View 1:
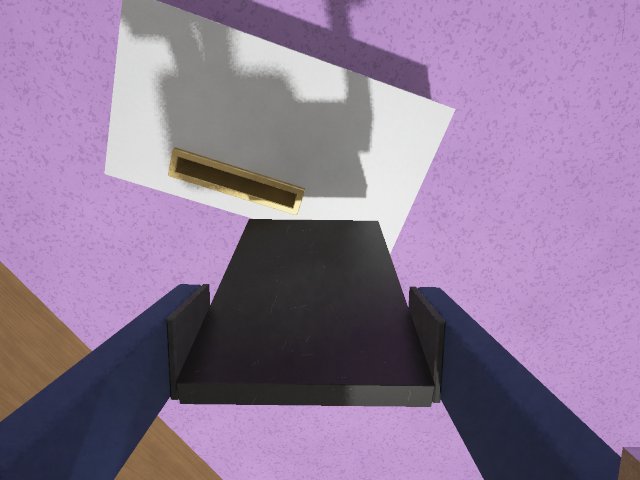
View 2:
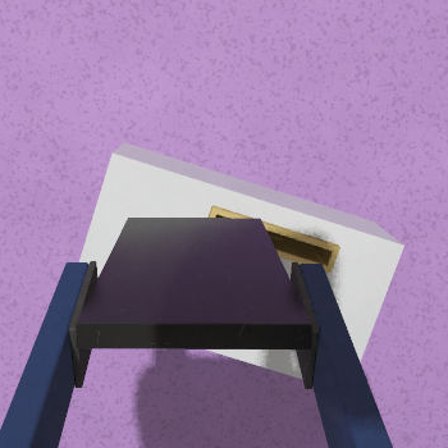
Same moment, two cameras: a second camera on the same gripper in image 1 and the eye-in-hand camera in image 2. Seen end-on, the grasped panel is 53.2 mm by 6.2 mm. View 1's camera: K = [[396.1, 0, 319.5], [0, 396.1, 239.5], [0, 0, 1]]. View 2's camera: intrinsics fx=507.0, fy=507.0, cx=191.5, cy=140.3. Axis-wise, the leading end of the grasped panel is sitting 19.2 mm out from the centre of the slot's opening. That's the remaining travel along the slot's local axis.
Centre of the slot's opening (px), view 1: (236, 183)
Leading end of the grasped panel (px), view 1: (313, 226)
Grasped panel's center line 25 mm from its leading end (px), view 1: (312, 253)
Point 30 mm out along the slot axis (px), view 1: (221, 206)
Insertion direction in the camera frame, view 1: [0.00, -0.42, 0.91]
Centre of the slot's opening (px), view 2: (272, 240)
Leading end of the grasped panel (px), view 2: (194, 225)
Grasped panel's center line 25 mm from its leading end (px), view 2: (194, 244)
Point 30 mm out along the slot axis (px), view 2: (284, 264)
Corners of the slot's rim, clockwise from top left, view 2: (216, 214), (332, 251), (327, 265), (211, 229)
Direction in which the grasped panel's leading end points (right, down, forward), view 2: [0.01, -0.11, 0.99]
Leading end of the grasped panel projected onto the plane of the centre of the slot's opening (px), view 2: (194, 212)
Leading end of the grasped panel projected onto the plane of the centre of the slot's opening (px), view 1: (314, 210)
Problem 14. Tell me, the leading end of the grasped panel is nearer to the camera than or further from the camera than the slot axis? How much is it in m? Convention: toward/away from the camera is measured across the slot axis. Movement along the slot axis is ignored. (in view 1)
0.0004 m further
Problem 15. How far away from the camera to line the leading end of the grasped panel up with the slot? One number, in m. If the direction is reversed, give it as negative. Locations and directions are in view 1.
-0.0004
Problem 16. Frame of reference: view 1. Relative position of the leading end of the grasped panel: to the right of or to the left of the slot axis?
Right
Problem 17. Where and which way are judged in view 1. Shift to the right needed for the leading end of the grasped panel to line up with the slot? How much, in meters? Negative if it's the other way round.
-0.0368
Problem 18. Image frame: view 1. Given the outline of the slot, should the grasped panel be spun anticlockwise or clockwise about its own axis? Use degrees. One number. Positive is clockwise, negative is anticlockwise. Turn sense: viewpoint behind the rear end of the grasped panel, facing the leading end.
+17.6
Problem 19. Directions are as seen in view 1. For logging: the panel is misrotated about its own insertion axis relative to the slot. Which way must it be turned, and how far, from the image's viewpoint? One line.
clockwise 17.6 degrees
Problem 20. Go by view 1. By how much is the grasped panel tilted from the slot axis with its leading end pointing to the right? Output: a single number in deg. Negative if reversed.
0.0
